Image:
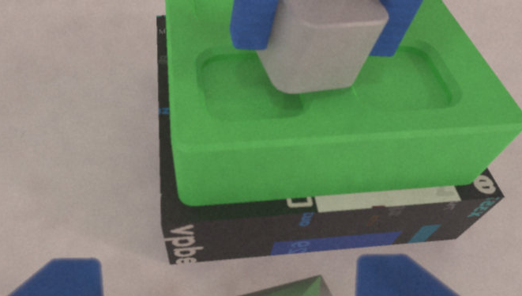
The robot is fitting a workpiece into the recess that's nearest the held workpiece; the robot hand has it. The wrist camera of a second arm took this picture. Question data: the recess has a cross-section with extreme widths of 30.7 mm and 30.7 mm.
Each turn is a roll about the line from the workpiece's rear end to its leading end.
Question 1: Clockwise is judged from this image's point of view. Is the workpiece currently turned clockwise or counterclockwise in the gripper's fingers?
Counterclockwise
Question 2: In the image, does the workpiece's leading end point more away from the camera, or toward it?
Away
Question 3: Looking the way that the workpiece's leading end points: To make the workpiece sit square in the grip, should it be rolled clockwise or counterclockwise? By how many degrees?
11° clockwise
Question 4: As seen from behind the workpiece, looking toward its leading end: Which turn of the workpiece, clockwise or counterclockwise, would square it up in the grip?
Clockwise
